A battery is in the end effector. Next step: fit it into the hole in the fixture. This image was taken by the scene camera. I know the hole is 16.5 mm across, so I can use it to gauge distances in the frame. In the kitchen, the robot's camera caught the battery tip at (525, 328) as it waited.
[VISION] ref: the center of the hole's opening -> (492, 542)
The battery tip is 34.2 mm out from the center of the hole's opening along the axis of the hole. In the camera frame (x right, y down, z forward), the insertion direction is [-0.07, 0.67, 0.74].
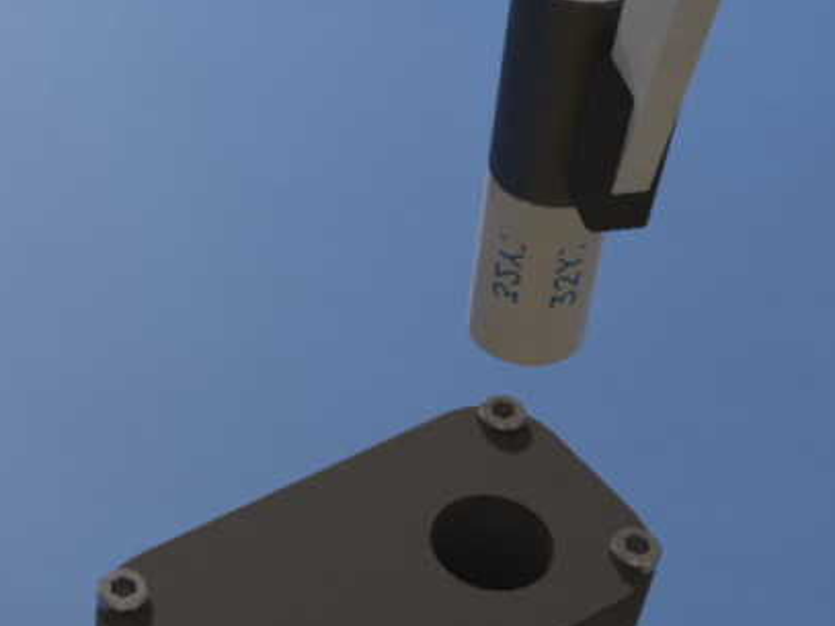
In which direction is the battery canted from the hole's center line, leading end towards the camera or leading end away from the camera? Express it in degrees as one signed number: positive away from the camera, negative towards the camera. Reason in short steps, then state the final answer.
Leading end at (525, 328)
30 mm back along its center line: (558, 125)
If it were straight, that would be at (572, 130)
The difference has a component of 2.9 px away from the camera
At about 5.6 px/mm, that's 2.9 / 5.6 = 0.5 mm
Its top leans asin(0.5 / 30) = 1° that way, so its leading end points towards the camera
=> -1
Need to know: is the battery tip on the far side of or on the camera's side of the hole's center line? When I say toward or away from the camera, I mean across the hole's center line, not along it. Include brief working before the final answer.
Leading end at (525, 328), hole at (492, 542)
Gap along the axis ≈ 34.2 mm
Pushed straight in, it lands at (481, 513)
Its miss has a component of 25.3 px away from the camera
Scale that way ≈ 5.65 px/mm
Offset = 25.3 / 5.65 = 4.5 mm
=> Far side
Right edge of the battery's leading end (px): (584, 339)
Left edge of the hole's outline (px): (431, 527)
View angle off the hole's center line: 41°
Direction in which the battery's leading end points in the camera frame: [-0.02, 0.69, 0.72]
